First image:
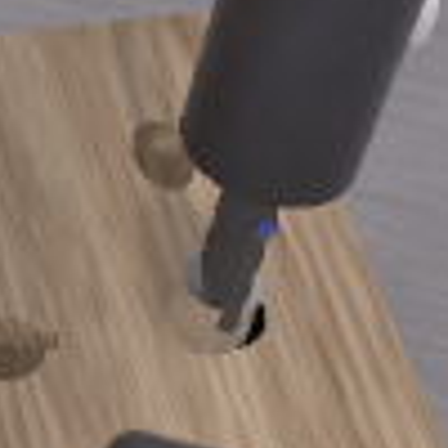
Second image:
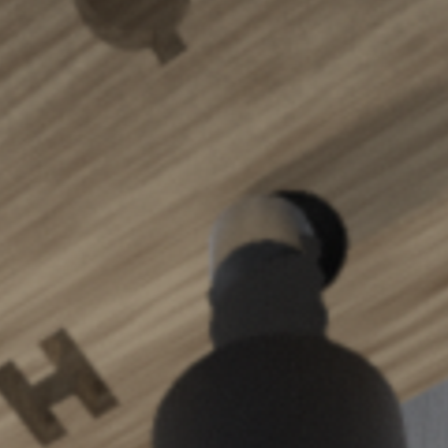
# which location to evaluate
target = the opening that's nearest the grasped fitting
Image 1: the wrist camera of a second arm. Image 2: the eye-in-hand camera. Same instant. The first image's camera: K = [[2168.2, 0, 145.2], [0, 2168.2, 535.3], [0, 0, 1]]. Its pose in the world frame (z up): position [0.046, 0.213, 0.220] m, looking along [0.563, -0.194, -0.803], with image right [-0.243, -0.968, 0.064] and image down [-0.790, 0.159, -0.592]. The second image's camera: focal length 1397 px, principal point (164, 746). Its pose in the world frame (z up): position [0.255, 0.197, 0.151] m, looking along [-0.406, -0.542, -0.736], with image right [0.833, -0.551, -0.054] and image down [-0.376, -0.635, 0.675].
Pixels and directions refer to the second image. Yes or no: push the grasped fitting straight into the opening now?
No. Swing the grasped fitting's rear end 3 deg left and 8 deg to the near side, pivoting on its tip. Shift the grasped fitting 0.0031 m right and 0.0013 m to the far side. Then push it straight in.
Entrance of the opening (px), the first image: (221, 316)
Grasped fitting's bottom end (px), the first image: (206, 326)
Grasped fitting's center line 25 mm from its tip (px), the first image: (253, 189)
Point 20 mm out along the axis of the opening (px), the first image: (236, 207)
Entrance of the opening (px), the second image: (290, 247)
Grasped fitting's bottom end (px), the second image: (260, 240)
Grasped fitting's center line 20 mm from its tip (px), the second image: (269, 354)
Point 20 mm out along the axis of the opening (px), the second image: (292, 336)
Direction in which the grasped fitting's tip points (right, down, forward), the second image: [0.00, -0.77, 0.64]
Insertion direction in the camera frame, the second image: [0.05, -0.67, 0.74]
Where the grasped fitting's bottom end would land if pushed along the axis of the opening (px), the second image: (260, 237)
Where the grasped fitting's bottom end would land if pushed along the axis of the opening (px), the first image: (206, 330)
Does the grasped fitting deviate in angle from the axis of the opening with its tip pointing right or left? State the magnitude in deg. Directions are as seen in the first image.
8 deg left
